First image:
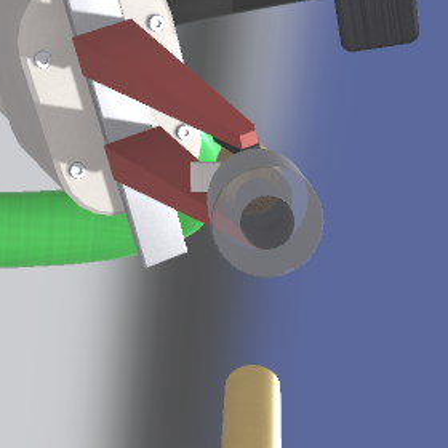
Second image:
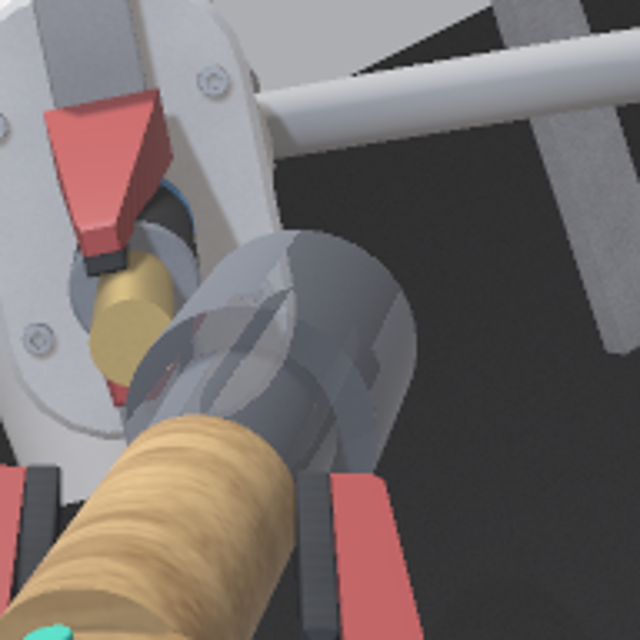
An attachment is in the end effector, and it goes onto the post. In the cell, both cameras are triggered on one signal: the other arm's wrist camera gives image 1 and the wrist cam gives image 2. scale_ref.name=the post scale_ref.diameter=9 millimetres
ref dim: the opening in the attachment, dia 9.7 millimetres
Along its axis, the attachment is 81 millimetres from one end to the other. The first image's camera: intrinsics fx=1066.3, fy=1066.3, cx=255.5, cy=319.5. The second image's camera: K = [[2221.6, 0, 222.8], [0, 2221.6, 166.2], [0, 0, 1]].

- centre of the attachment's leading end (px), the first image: [267, 222]
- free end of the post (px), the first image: [252, 388]
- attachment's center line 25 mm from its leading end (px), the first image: [257, 199]
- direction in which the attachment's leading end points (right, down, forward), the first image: [0.07, 0.28, -0.96]
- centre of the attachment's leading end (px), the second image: [303, 339]
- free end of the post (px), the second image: [133, 342]
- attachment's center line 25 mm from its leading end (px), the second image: [248, 432]
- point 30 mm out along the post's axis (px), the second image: [131, 401]
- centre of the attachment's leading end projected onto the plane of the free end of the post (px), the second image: [284, 291]
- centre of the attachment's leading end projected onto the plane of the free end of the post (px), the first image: [267, 302]
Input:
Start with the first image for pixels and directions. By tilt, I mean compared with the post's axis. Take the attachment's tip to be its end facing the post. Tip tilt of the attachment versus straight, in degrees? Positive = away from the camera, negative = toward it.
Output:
-15°
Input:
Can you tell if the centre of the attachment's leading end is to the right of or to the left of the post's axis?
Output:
right
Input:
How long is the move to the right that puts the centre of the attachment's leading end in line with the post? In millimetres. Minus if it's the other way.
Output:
-2.2
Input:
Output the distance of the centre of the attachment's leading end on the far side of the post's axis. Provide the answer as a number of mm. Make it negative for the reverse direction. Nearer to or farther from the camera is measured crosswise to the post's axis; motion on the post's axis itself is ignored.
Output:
-16.0
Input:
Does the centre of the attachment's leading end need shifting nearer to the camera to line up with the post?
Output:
no
